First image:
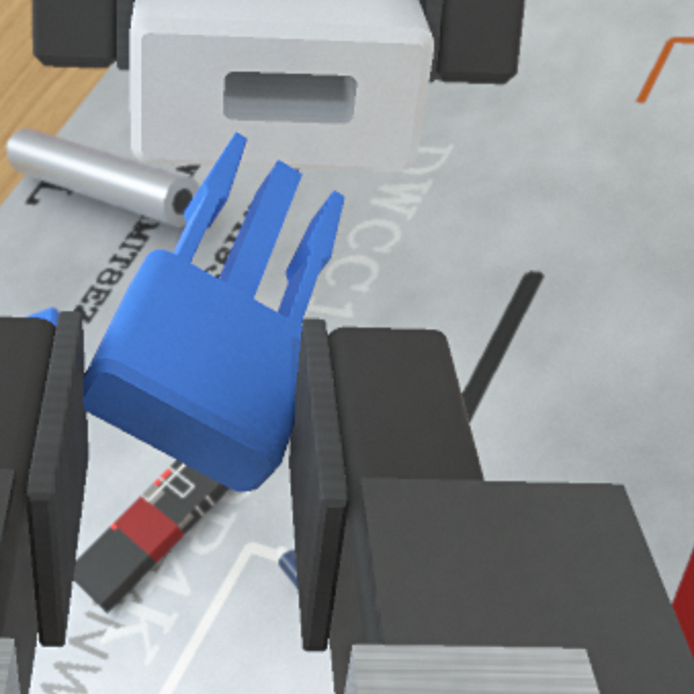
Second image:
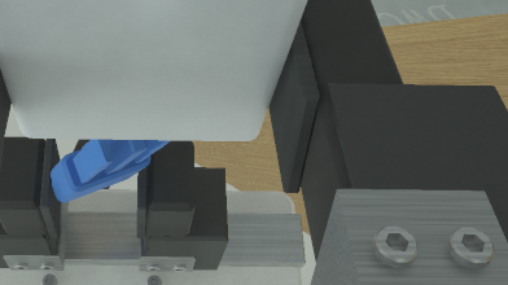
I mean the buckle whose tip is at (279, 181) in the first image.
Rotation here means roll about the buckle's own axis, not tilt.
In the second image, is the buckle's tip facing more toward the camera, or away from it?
toward
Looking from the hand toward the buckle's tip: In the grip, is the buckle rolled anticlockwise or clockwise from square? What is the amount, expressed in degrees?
clockwise, 23°
